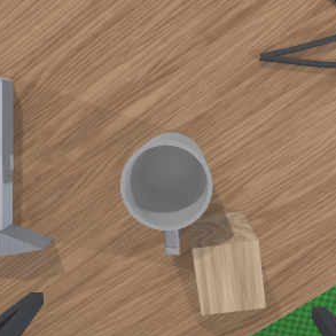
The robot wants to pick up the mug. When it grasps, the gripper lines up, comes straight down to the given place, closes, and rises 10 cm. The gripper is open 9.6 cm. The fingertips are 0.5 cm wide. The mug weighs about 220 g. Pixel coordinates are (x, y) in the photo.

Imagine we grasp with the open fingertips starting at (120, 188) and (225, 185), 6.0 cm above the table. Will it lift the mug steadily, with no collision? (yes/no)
yes
